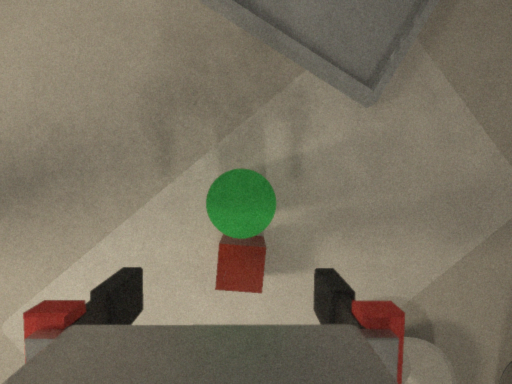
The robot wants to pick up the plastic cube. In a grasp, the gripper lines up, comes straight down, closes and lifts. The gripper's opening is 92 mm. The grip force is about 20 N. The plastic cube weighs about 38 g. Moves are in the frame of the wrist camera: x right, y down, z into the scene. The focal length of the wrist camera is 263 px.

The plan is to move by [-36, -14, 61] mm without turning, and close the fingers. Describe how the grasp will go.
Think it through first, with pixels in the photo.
Open fingertips: [131, 241] and [250, 242]
Their height above the table: 22 mm
Way in: a finger hits the plastic cube at [252, 262].
Answer: A finger hits the plastic cube on the way in.

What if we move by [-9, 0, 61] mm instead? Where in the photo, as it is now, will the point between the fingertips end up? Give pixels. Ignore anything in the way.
[225, 260]

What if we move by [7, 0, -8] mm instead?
[242, 295]
